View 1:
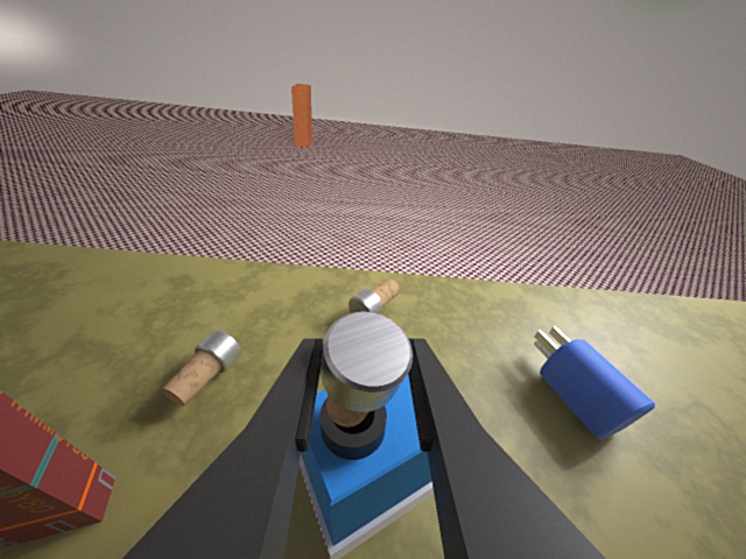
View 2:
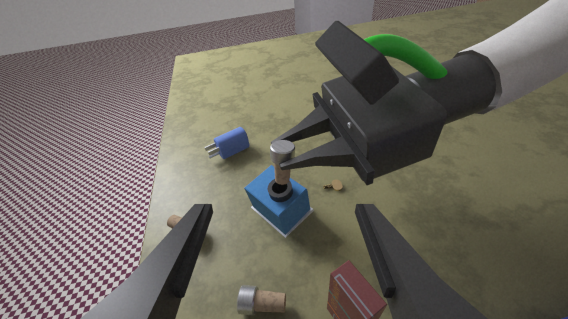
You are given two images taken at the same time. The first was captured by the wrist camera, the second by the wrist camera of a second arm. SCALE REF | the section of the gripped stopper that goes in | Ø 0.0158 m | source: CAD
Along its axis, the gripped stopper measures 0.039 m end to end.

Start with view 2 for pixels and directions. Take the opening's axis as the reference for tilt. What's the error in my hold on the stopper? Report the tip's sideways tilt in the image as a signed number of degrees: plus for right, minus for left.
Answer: -13°
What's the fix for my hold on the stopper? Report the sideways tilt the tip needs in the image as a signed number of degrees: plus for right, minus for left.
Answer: 13°
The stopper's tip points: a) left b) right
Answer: a
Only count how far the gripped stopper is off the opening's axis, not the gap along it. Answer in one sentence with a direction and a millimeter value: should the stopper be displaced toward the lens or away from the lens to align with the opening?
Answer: It should be displaced 2 mm away from the lens.
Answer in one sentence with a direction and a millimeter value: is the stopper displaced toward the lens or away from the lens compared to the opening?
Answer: It is displaced 2 mm toward the lens.
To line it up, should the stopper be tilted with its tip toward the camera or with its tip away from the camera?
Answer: Tilt it 9° with its tip away from the camera.
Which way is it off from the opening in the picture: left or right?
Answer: Right
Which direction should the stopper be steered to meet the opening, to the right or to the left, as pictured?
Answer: It should be steered to the left.
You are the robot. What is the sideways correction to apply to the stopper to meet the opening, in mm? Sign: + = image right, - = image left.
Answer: -5 mm
